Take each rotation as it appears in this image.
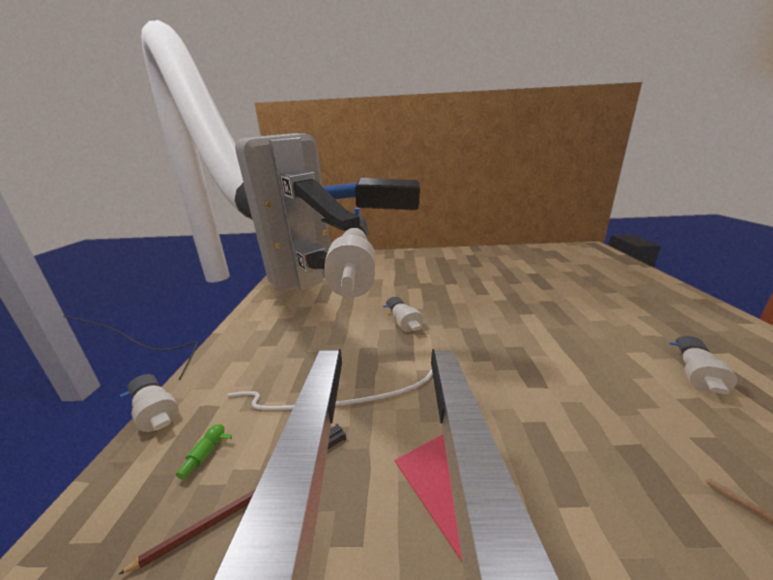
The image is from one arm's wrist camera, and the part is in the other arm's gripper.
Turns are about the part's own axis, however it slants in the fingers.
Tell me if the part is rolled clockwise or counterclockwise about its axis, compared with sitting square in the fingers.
clockwise
